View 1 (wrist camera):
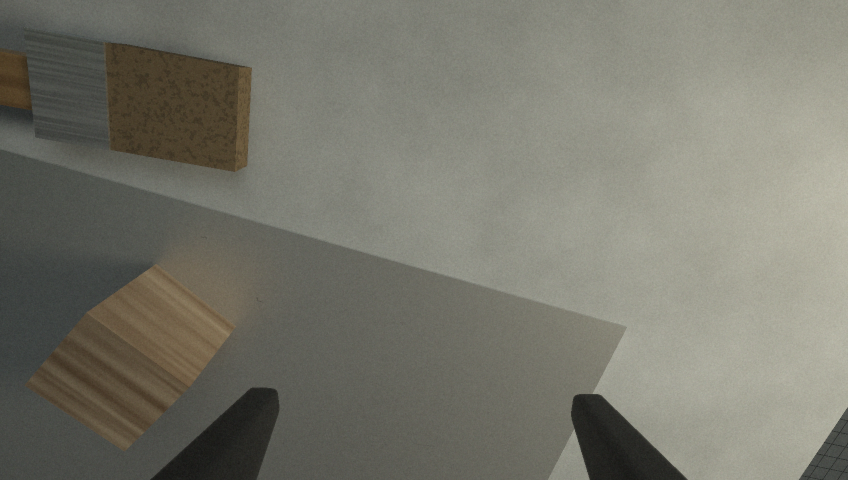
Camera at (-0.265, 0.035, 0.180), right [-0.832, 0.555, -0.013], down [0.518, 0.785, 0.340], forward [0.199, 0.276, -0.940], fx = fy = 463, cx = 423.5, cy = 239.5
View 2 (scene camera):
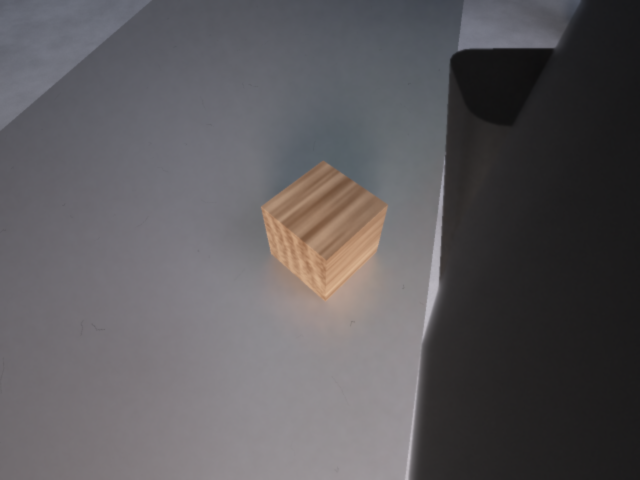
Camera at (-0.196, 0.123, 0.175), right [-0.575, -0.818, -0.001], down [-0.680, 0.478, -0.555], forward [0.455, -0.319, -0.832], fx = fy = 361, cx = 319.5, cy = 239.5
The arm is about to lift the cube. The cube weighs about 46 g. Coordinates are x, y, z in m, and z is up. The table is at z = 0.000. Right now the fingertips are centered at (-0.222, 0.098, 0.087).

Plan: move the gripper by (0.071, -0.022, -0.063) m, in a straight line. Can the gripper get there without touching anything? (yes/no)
no

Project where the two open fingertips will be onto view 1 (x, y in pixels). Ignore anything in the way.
(152, 337) and (336, 340)

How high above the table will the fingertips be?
0.024 m

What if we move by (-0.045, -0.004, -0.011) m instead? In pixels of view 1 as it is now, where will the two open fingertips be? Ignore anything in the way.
(421, 278) and (713, 284)

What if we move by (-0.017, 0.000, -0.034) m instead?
(356, 301) and (590, 306)
